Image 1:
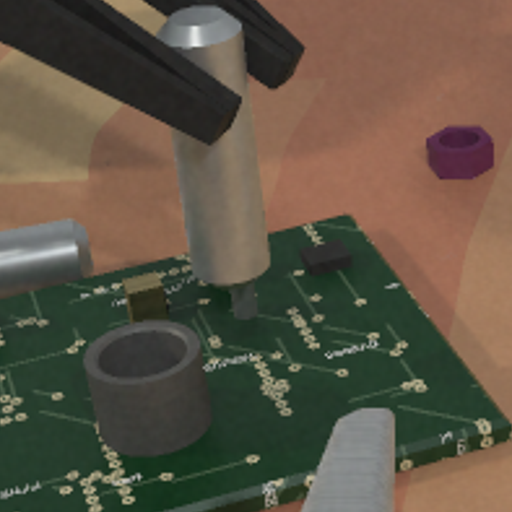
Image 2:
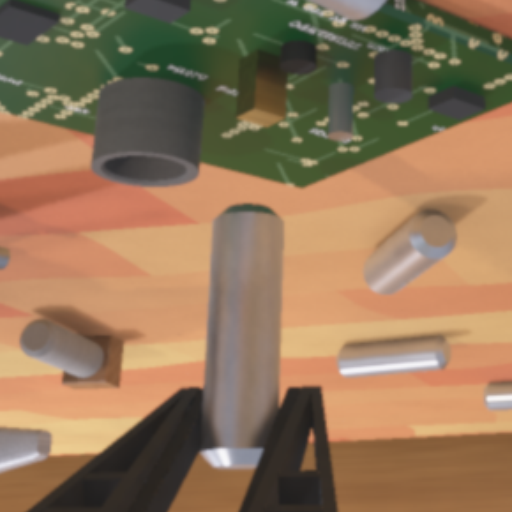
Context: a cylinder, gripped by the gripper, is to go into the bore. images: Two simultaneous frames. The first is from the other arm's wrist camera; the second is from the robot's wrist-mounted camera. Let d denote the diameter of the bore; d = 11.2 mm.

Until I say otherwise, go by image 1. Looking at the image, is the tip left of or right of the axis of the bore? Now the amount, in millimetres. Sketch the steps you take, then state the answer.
Tip at [232, 276], bore at [141, 351]
Gap along the axis ≈ 4.2 mm
Pushed straight in, it lands at [237, 305]
Its miss has a component of 101.9 px right
Scale that way ≈ 7.88 px/mm
Offset = 101.9 / 7.88 = 12.9 mm
Answer: Right, 12.9 mm

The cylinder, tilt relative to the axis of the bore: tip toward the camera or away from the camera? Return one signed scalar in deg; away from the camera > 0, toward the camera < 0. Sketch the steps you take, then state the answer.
If it were straight, the cylinder would be seen about 61° from end-on
It's seen about 61° from end-on
Its rear end leans 61 - 61 = 0°
Answer: 0

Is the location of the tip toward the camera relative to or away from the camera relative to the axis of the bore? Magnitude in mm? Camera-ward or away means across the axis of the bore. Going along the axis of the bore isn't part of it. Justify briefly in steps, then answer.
Image 1: tip at [232, 276], bore at [141, 351]
Image 2: tip at [249, 210], bore at [145, 170]
Let g be the gap along the axis, d the offset away from image 1's camera, and s the offset to the right in image 1
s ≈ 12.9 mm
In image 1 it looks 7.2 mm out along the axis: 0.86 g + 0.52 d - 0.02 s = 7.2
In image 2 it looks 4.6 mm out along the axis: 0.94 g - 0.26 d + 0.19 s = 4.6
Solving: g = 4.3 mm, d = 7.2 mm
Answer: Away, 7.2 mm
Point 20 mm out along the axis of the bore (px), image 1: [113, 209]
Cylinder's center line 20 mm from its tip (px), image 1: [212, 133]
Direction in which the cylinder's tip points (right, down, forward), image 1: [0.09, 0.83, 0.54]
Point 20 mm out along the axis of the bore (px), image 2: [132, 313]
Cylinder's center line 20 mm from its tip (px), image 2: [243, 351]
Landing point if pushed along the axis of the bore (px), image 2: [250, 181]

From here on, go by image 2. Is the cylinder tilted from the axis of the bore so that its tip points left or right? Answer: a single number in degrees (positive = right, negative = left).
-1
